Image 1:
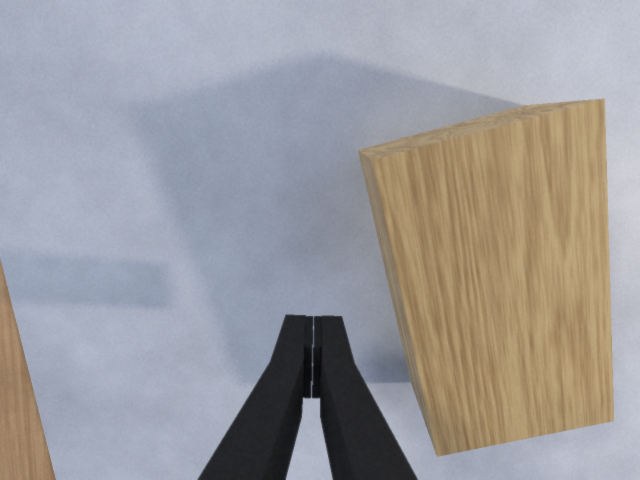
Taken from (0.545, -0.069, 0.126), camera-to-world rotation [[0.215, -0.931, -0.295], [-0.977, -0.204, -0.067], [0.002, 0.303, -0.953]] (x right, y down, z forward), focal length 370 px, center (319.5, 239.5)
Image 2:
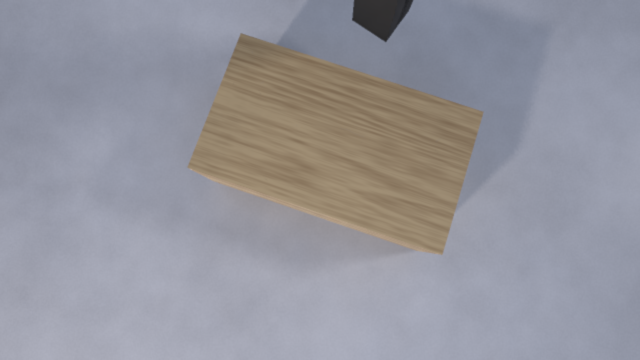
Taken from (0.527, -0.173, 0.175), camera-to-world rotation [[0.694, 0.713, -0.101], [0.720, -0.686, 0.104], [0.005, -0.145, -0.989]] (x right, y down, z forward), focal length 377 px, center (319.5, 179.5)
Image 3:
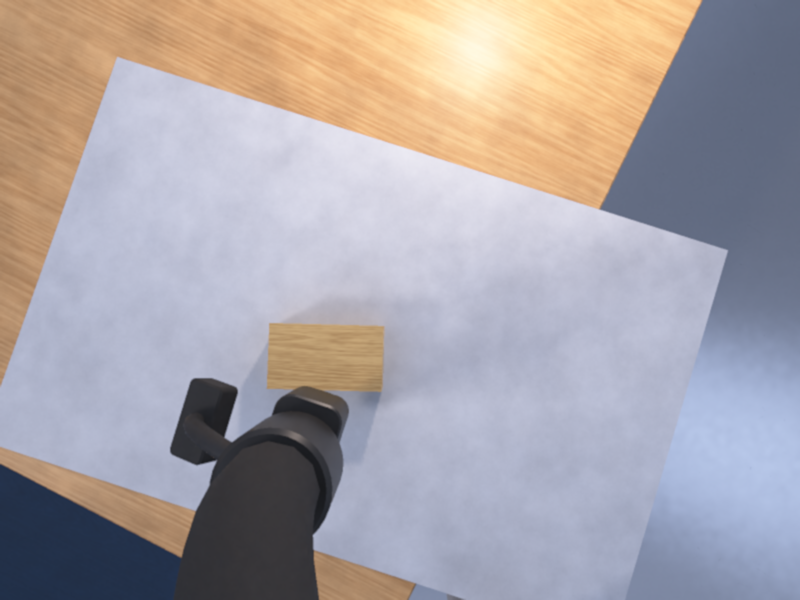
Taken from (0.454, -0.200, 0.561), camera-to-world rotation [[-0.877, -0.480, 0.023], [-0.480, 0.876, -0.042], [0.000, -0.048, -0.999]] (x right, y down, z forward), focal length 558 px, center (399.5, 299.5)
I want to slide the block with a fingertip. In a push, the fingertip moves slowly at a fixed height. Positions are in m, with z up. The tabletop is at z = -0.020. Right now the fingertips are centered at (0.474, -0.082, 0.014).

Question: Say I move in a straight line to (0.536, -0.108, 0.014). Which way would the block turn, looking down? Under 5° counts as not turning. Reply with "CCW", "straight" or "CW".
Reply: CW
